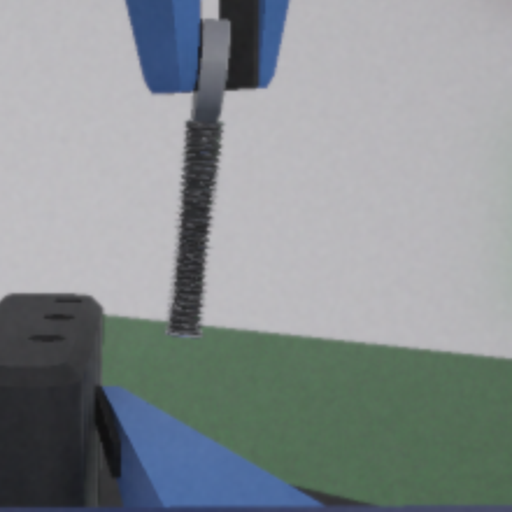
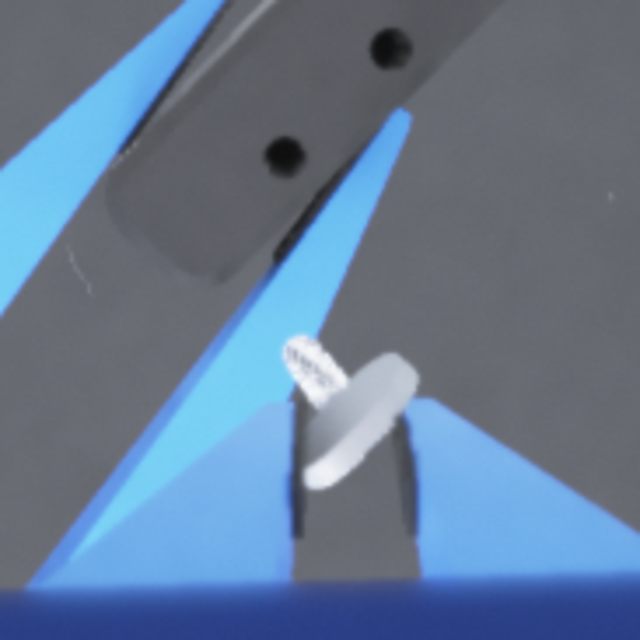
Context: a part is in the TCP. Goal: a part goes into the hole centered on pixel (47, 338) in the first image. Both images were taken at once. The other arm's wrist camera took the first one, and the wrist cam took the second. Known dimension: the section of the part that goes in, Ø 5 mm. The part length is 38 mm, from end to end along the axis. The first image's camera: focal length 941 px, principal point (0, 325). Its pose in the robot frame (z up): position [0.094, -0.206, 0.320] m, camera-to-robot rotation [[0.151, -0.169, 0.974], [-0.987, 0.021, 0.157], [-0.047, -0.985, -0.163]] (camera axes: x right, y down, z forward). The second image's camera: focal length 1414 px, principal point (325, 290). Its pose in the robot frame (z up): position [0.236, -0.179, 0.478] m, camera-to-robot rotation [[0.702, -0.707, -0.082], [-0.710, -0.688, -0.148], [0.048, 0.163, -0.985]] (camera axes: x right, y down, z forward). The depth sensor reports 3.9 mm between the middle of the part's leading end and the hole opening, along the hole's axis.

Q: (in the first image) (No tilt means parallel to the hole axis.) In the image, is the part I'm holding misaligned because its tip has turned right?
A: No

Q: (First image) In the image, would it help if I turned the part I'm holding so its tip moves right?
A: Yes

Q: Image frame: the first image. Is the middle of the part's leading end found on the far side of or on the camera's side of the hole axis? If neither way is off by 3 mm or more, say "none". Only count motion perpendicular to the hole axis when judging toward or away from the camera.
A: camera's side

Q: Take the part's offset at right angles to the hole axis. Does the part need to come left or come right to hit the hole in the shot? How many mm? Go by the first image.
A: Left, 18.3 mm

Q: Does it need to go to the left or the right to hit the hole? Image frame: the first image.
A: left

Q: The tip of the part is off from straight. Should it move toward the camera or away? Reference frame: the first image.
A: away
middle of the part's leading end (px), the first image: (183, 335)
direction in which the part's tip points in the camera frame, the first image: [-0.08, 0.99, 0.10]
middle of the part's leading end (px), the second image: (301, 353)
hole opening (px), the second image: (285, 158)
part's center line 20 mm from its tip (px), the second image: (331, 392)
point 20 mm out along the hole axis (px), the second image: (294, 176)
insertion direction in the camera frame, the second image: [-0.08, -0.19, 0.98]
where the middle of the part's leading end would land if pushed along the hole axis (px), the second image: (299, 346)
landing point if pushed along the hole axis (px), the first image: (182, 365)

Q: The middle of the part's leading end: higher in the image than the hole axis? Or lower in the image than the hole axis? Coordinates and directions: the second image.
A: lower

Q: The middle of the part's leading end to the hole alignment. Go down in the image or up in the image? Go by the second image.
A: up
